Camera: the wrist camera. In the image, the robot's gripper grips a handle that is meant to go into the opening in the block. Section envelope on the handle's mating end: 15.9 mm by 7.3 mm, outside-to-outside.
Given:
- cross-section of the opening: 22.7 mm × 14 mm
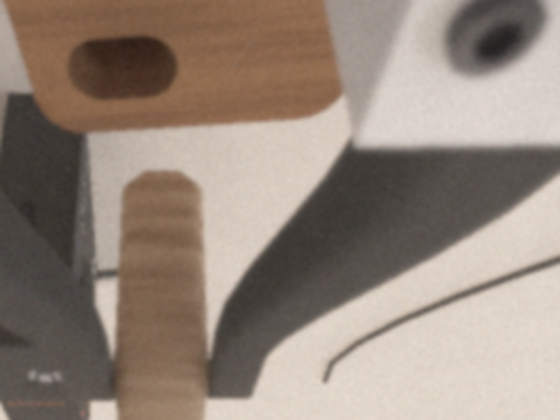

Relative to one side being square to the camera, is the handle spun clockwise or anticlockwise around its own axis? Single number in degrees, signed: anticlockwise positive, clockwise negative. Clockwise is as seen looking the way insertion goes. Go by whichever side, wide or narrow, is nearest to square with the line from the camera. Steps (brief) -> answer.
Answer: Across its leading end, its midline runs from (138, 178) to (186, 178)
Square to the camera, that would run from (138, 178) to (186, 179)
So it's rolled about 1° anticlockwise
=> +1
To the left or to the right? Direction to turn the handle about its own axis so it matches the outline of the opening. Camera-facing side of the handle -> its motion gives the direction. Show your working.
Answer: Across its leading end, its midline runs from (138, 178) to (186, 178)
Matched to the opening, that would run from (138, 180) to (186, 177)
So it's rolled about 4° to the right
=> Left
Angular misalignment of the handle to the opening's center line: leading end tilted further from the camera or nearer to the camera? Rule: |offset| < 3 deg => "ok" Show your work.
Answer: If it were straight, the handle would be seen about 46° from end-on
It's seen about 44° from end-on
Its tail end leans 46 - 44 = 2° nearer to the camera, so its leading end points further from the camera
=> ok
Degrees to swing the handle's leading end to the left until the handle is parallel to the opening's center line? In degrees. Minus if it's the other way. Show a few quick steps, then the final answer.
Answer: Leading end at (162, 178)
50 mm back along its center line: (160, 410)
If it were straight, that would be at (164, 413)
The difference has a component of 4.2 px to the left
At about 6.23 px/mm, that's 4.2 / 6.23 = 0.7 mm
Its tail end leans asin(0.7 / 50) = 1° that way, so its leading end points to the right
=> +1
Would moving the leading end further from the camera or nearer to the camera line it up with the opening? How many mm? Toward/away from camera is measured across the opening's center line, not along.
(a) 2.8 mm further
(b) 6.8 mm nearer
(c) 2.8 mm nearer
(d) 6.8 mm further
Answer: b
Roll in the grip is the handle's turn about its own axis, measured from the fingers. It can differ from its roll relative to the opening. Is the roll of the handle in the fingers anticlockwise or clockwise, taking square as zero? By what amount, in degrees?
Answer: 0 deg
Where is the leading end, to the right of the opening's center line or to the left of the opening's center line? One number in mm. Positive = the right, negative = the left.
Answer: +8.3
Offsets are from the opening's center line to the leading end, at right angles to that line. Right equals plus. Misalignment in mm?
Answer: 8.3 mm
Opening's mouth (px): (122, 69)
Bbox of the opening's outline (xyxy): [67, 35, 177, 100]
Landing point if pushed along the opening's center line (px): (161, 99)
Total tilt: 2 deg
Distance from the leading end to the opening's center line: 10.7 mm
